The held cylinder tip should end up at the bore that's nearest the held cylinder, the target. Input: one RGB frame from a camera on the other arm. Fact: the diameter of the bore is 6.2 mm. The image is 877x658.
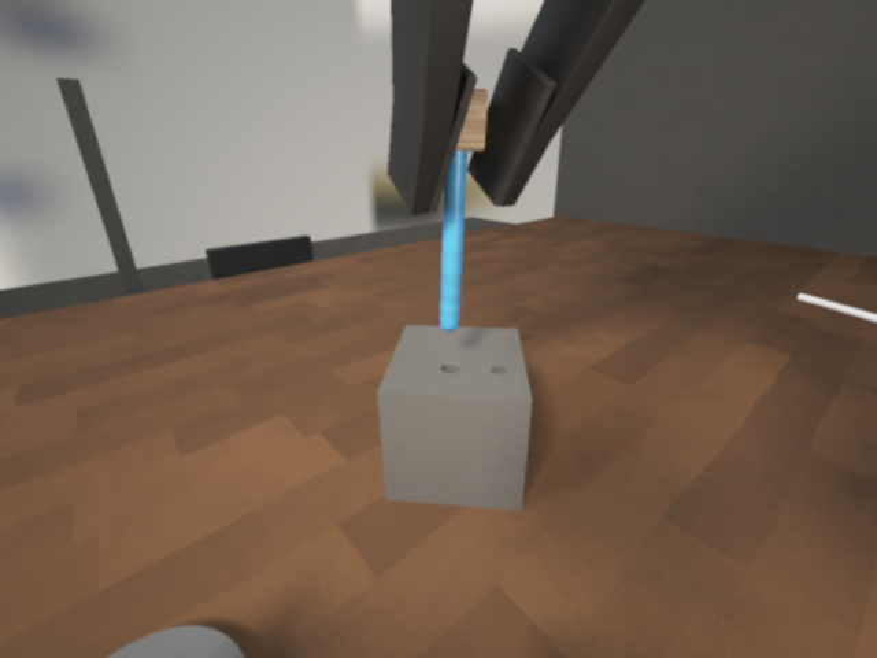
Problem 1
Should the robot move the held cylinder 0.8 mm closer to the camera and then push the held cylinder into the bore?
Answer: Yes. It's already straight, so go ahead.
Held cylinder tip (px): [449, 329]
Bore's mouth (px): [450, 367]
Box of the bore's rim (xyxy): [441, 363, 460, 372]
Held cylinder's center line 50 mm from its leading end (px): [455, 158]
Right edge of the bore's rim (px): [460, 367]
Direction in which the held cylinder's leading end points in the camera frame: [-0.02, 0.93, 0.36]
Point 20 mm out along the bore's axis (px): [450, 310]
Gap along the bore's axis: 13.5 mm
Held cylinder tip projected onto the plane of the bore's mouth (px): [449, 366]
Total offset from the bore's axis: 0.9 mm
